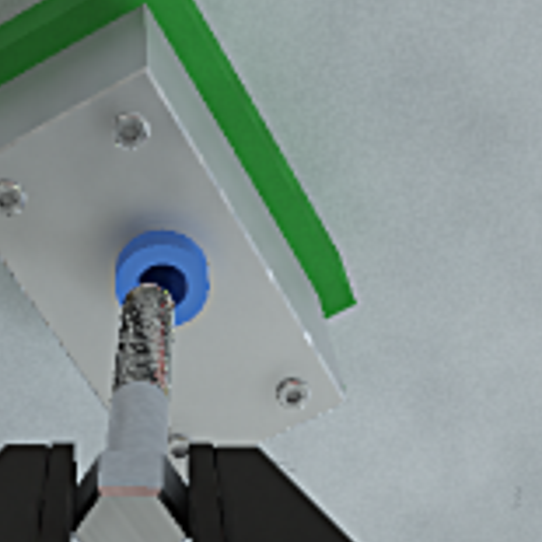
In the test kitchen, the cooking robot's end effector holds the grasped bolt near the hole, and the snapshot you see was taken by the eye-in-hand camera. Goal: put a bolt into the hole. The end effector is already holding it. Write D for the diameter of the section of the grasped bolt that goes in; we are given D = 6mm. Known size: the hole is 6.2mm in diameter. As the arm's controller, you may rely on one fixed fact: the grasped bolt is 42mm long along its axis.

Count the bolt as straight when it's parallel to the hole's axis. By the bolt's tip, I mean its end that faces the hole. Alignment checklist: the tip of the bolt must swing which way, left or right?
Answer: left

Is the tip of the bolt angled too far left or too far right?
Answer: Too far right

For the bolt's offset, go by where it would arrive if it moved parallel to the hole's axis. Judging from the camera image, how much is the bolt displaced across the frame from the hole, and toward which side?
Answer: 2 mm toward the left

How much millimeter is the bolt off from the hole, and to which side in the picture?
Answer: 2 mm to the left

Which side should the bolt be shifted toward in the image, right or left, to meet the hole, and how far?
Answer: Right, 2 mm
